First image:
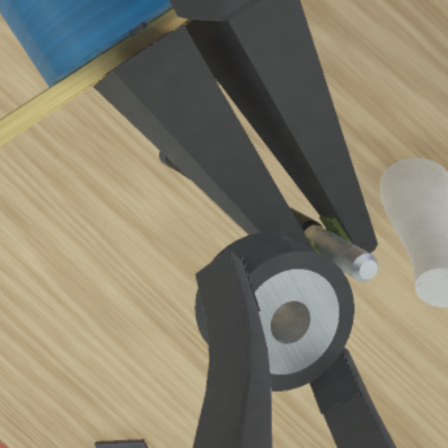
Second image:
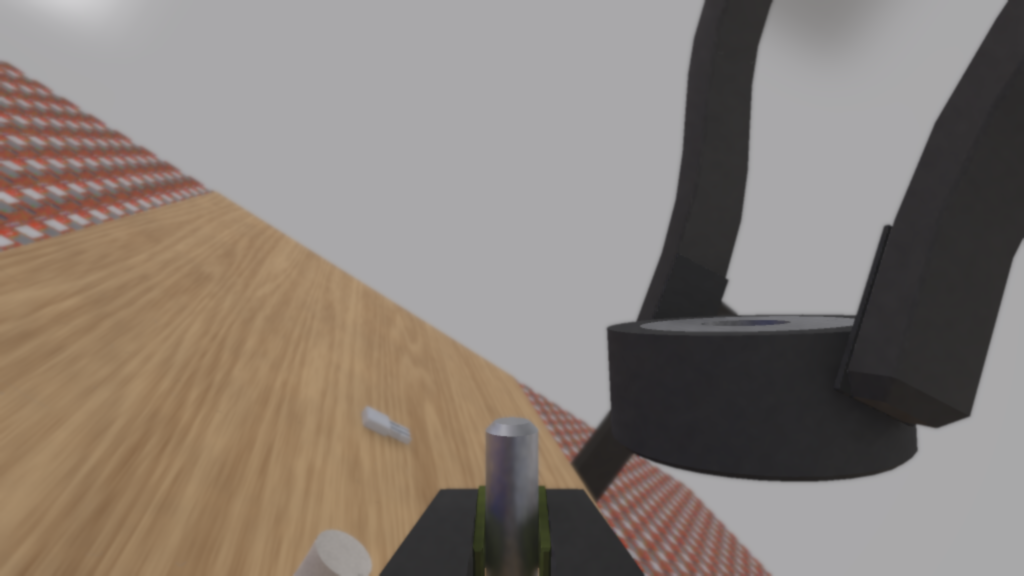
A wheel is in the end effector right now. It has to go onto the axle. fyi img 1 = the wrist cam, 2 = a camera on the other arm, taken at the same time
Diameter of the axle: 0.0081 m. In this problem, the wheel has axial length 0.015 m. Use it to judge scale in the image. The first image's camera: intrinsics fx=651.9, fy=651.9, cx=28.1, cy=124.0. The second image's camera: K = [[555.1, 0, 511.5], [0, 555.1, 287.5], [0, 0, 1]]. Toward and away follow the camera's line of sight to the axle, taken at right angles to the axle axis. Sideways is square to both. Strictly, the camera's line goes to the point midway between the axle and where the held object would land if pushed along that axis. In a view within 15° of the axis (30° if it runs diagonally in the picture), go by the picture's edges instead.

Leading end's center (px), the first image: (255, 297)
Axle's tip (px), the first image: (368, 269)
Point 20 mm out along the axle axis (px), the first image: (427, 304)
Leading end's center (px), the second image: (750, 437)
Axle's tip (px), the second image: (511, 420)
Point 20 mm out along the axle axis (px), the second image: (511, 290)
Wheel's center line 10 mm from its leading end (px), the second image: (746, 359)
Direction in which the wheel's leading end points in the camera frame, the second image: [0.05, 1.00, -0.01]
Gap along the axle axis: 1.0 mm
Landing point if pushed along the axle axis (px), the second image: (750, 444)
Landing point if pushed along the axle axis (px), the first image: (253, 295)
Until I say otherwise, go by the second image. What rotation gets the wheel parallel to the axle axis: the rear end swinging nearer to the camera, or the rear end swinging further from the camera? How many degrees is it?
Further, 1°
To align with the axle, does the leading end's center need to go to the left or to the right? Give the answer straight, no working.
Left
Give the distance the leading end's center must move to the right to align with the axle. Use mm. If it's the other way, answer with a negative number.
-32.6
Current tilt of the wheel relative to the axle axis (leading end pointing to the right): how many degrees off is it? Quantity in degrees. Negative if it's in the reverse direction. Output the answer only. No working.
3
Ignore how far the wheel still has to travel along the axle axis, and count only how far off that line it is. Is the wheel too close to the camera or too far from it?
Too close
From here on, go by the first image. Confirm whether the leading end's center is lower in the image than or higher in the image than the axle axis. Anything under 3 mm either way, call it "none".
Lower
